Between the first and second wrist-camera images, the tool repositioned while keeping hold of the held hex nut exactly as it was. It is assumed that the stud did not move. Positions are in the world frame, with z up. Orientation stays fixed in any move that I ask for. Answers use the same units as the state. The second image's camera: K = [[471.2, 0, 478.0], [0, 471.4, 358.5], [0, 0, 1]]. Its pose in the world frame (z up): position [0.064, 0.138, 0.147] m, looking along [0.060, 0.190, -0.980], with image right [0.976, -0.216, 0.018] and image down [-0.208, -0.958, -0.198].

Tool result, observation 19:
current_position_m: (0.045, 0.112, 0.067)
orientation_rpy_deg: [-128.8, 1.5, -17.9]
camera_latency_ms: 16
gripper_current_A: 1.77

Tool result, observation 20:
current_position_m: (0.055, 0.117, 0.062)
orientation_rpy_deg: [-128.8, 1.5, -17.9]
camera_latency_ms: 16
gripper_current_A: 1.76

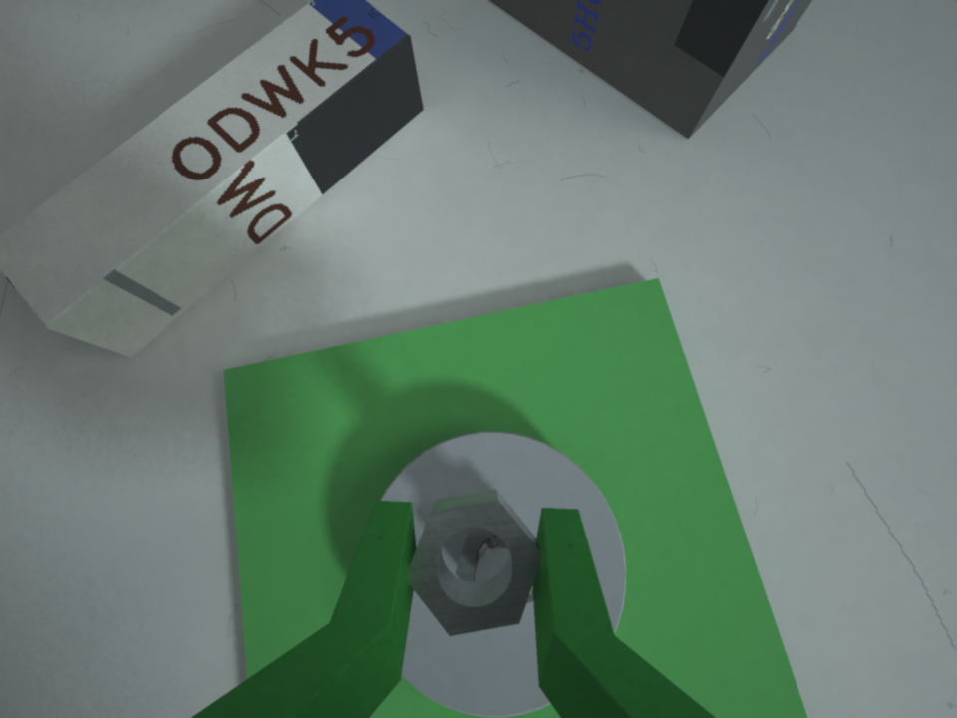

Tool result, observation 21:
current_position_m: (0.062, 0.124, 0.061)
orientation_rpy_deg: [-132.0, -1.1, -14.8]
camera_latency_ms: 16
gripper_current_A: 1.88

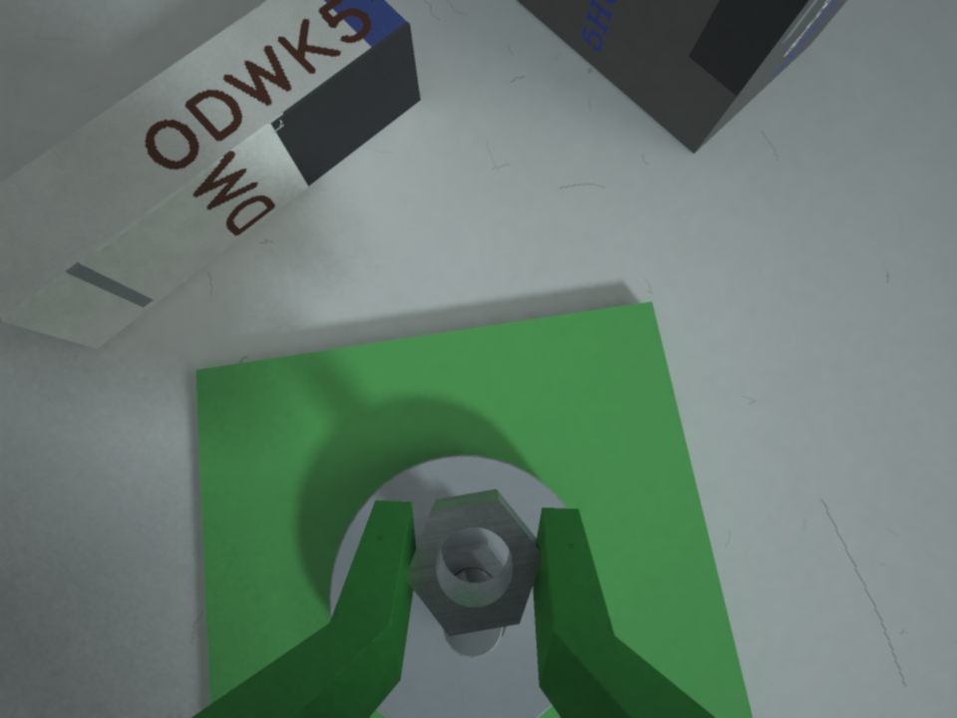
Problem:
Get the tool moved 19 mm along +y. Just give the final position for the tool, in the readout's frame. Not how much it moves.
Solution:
(0.062, 0.143, 0.061)

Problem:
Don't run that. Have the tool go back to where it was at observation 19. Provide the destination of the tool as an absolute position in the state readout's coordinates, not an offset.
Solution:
(0.045, 0.112, 0.067)
